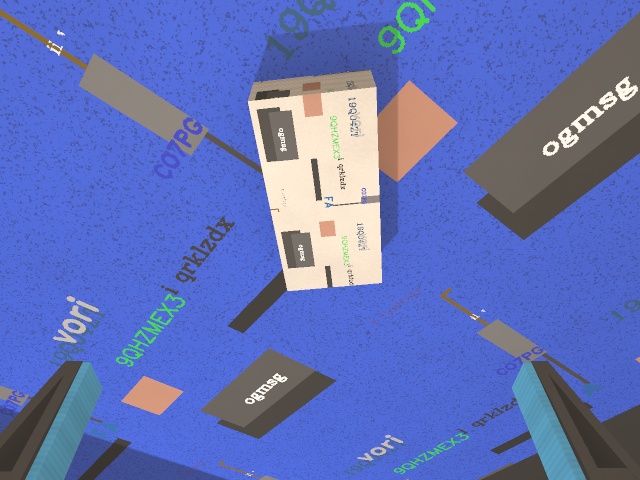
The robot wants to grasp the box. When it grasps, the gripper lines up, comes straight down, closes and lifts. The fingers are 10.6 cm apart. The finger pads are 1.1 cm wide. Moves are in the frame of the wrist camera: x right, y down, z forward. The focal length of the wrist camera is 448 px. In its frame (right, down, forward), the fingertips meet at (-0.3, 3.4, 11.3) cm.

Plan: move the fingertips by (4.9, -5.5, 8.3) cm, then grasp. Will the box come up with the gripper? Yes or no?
No

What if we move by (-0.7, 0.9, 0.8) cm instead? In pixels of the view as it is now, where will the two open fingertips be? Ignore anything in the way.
(87, 399) and (478, 398)

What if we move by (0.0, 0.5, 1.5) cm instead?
(123, 377) and (494, 377)
